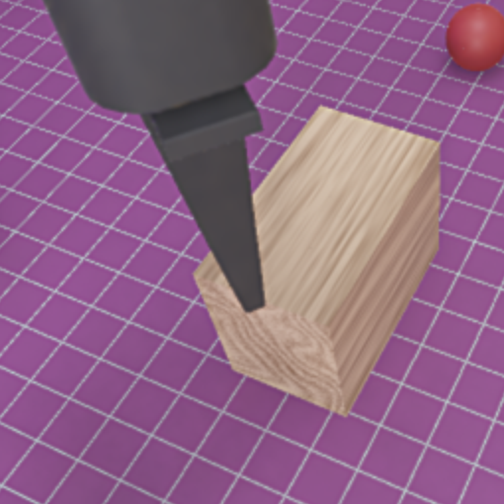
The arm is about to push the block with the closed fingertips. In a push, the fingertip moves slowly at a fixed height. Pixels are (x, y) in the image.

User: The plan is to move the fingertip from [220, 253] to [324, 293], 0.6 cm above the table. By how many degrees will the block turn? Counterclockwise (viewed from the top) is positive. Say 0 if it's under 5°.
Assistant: 0
